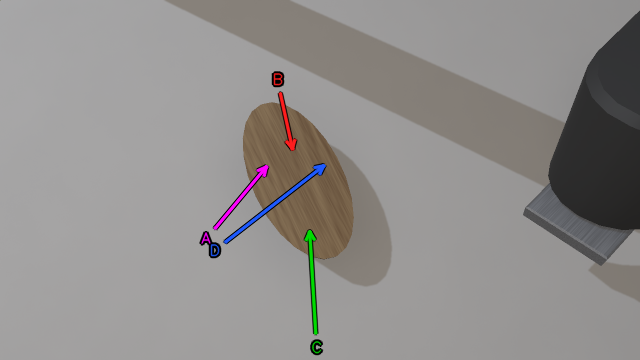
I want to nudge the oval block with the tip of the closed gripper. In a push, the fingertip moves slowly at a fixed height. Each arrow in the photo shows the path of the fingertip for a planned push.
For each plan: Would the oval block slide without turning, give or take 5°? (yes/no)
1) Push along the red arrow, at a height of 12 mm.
yes
